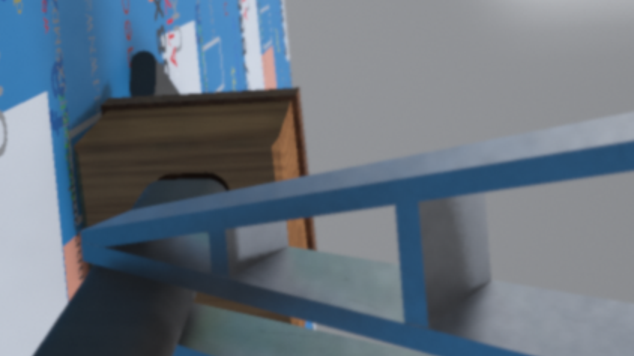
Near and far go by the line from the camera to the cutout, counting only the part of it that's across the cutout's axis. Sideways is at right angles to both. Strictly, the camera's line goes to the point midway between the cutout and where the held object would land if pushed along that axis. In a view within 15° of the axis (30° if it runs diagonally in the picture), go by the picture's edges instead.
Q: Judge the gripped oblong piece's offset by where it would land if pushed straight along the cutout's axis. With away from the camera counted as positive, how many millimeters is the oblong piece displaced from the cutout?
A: -16 mm

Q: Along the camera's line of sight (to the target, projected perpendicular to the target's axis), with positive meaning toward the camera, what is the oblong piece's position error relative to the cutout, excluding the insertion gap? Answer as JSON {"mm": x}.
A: {"mm": 16}

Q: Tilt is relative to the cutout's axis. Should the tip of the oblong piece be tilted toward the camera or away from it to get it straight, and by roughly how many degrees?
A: Toward the camera, 3.9°
